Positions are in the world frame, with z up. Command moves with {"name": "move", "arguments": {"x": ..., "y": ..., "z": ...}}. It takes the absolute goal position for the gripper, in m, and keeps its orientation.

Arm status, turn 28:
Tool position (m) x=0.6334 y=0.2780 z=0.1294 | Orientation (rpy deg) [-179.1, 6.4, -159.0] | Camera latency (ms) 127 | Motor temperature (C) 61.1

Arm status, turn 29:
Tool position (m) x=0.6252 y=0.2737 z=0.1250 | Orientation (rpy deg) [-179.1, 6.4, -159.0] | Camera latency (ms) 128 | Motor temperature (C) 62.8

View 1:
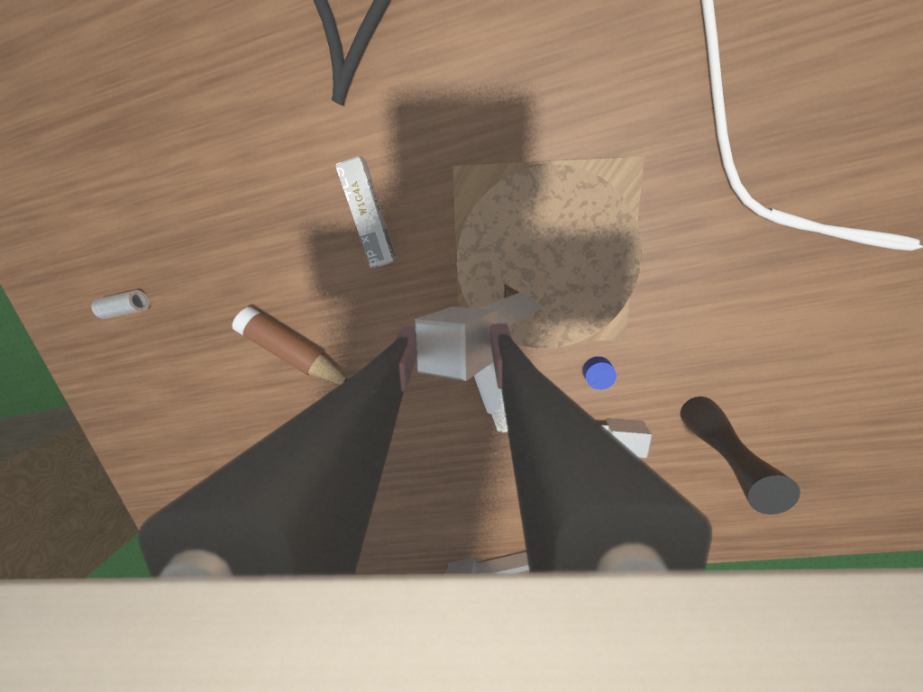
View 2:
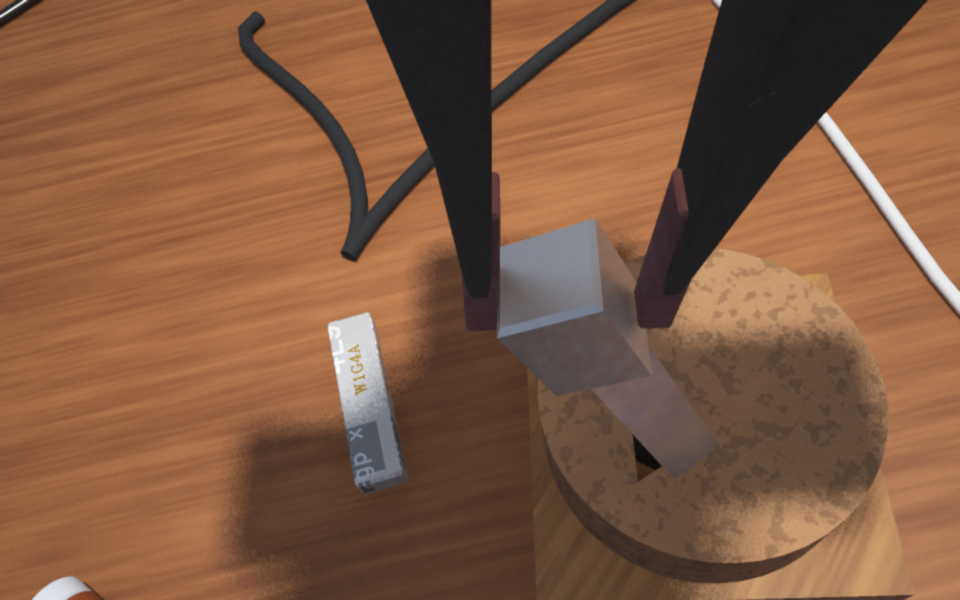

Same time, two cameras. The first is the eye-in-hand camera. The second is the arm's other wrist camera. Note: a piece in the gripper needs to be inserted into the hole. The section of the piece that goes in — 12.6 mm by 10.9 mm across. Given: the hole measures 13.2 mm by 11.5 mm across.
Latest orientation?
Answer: [-179.1, 6.4, -159.0]
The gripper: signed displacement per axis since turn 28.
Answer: x=-0.0082 y=-0.0043 z=-0.0044
